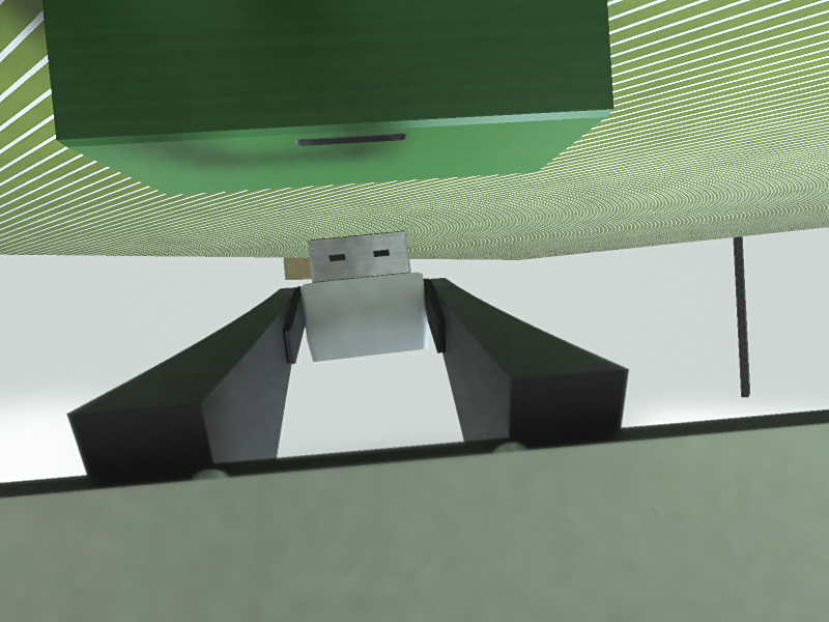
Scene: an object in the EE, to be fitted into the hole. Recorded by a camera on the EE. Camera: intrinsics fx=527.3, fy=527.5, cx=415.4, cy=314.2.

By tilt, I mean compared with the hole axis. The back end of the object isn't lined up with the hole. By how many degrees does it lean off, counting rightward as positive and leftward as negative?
+2°
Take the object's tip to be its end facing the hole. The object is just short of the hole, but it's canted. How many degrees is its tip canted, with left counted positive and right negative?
+2°
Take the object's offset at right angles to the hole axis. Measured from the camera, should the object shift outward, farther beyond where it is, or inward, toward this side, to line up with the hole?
Inward
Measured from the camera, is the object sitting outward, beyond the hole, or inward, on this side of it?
Outward
